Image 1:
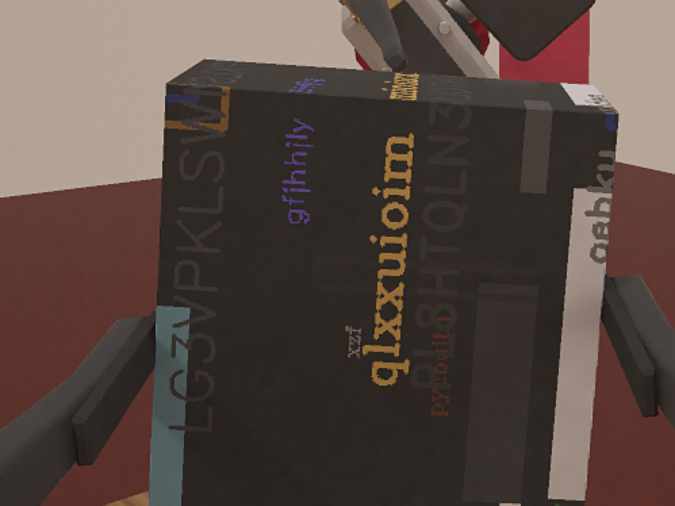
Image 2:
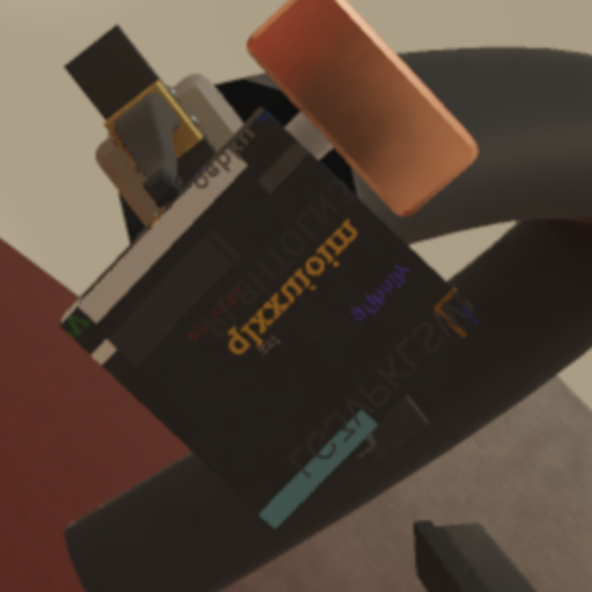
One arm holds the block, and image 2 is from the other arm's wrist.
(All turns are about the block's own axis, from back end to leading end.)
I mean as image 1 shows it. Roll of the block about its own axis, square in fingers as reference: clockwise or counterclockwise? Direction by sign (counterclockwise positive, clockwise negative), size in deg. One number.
-9
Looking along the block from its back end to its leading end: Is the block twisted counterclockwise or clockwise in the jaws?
Clockwise
